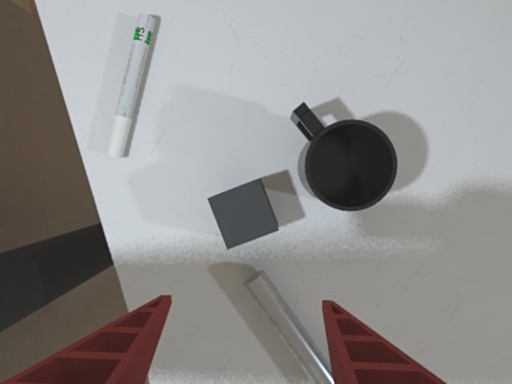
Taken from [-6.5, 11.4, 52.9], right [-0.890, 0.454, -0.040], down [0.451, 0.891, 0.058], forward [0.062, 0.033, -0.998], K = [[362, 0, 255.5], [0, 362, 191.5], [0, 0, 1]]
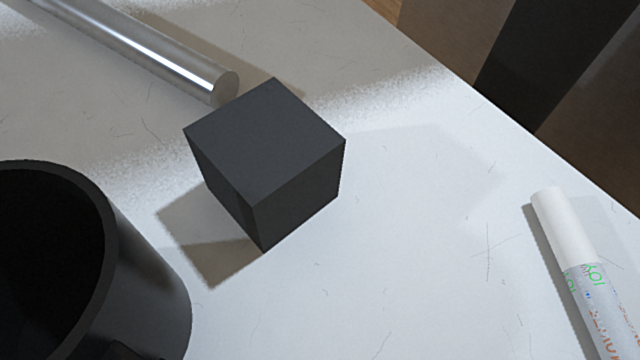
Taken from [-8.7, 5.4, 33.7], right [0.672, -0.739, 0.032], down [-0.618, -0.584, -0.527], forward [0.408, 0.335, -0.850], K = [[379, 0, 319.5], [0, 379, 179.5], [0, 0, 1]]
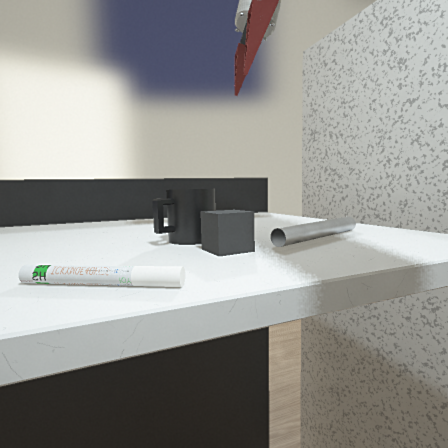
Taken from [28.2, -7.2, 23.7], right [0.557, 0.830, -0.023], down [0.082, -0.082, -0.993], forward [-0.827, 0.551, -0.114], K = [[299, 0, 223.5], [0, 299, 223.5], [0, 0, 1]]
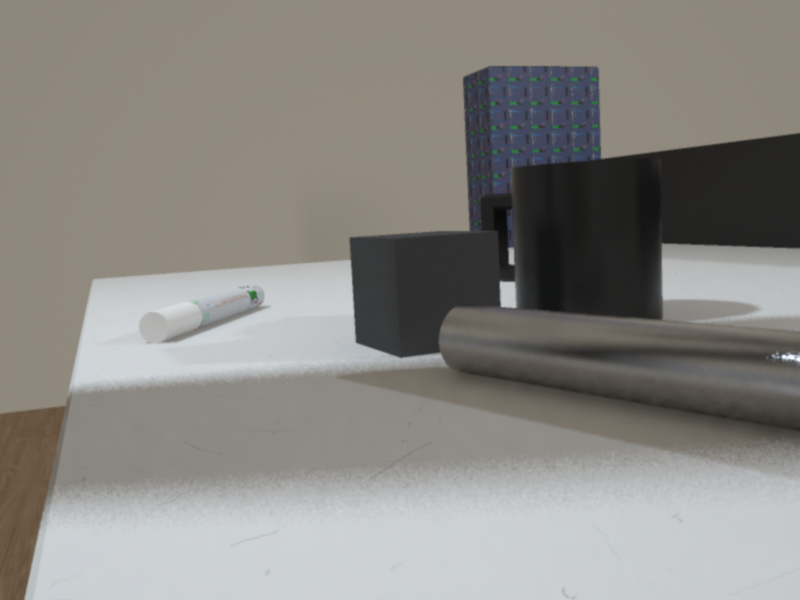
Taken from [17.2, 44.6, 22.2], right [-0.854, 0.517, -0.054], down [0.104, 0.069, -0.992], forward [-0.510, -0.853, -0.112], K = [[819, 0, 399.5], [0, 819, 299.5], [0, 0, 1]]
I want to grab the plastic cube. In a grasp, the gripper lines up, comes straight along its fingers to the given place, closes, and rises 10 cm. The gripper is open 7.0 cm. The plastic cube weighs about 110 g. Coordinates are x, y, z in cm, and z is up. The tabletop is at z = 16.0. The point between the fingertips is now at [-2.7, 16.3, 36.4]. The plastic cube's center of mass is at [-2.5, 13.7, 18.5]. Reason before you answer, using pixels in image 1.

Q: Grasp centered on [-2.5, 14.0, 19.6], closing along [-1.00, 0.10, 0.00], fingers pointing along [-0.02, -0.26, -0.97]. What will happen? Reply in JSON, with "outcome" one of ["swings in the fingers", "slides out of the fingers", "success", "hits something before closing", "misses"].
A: Open fingertips: [210, 229] and [280, 202]
Their height above the table: 3.6 cm
Way in: clear.
The fingers overlap it by 1.4 cm from their tips.
Width at the pads: 4.8 cm
Once gripped, the pads press on it head-on.
Weight: about 110 g
Center of mass: [244, 211]
The pads can hold that.
Answer: {"outcome": "success"}
